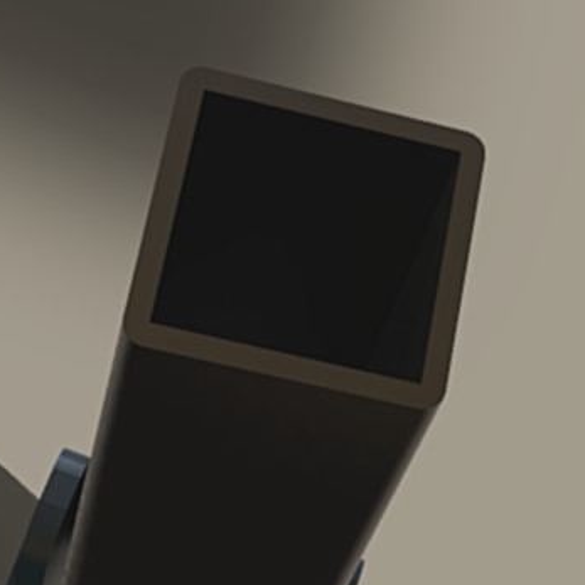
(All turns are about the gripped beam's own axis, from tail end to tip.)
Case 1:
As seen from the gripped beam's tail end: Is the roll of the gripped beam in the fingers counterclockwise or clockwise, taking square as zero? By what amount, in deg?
clockwise, 9.0°
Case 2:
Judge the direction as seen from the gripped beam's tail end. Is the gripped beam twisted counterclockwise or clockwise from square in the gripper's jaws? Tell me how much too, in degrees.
clockwise, 9.0°
